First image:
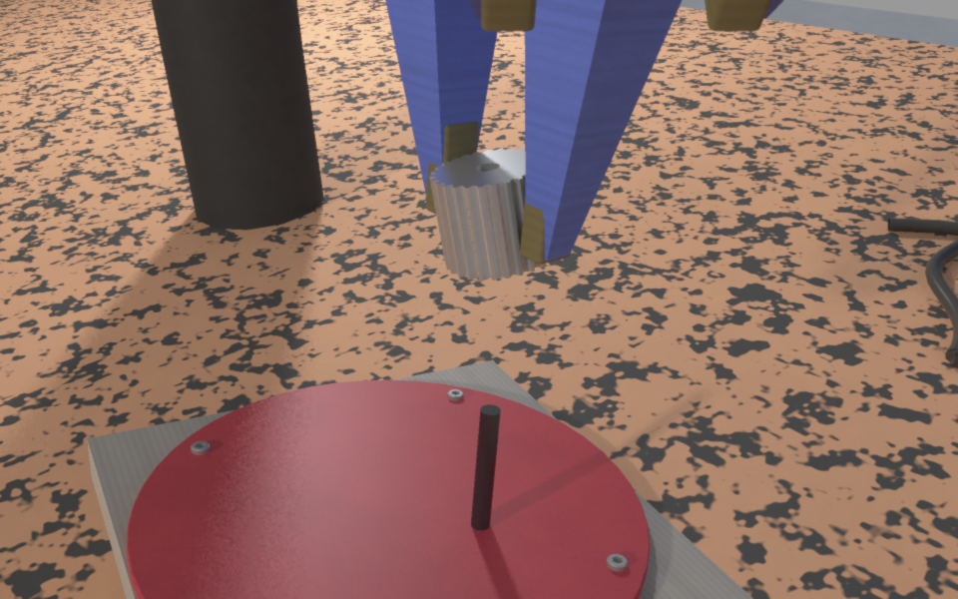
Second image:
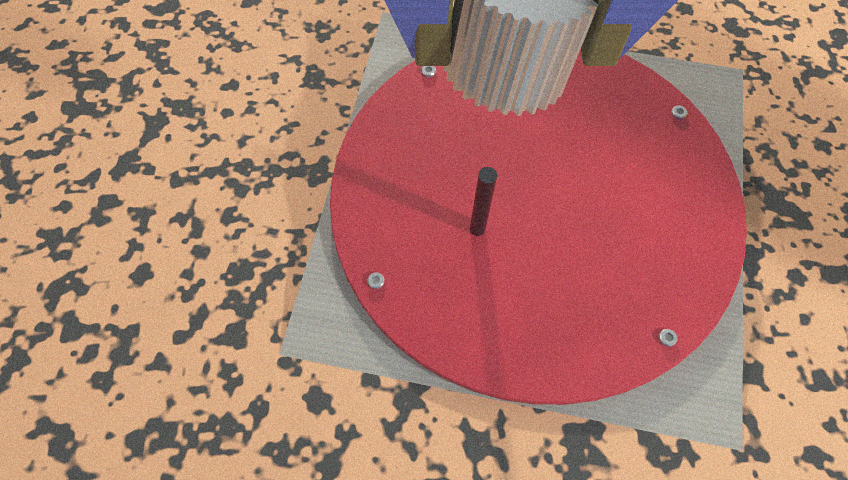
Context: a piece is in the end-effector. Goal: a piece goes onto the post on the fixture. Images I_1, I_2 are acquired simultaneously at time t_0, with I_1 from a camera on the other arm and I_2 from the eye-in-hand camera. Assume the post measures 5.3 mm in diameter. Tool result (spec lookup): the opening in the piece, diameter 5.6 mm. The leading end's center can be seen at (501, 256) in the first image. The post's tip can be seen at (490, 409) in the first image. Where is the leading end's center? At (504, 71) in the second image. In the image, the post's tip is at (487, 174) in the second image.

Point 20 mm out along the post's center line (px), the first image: (496, 339)
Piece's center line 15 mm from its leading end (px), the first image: (492, 196)
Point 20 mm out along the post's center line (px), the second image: (495, 135)
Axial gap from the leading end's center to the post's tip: 0.043 m
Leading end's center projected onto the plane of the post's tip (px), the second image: (486, 170)
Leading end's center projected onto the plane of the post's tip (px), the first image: (487, 412)
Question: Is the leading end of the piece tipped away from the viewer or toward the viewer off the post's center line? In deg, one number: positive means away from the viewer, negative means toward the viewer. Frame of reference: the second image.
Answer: -12
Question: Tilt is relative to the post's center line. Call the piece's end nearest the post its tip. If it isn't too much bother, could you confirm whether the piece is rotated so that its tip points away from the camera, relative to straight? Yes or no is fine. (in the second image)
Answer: No
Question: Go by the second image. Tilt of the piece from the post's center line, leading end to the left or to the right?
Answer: Left
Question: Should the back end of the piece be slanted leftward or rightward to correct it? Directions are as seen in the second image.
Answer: It should be slanted leftward.
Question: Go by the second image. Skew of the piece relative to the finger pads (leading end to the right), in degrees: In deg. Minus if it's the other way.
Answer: -7
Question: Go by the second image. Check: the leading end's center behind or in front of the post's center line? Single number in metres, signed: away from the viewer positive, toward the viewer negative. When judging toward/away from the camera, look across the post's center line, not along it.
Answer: 0.001
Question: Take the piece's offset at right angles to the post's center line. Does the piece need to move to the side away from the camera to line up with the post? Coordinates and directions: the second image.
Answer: No
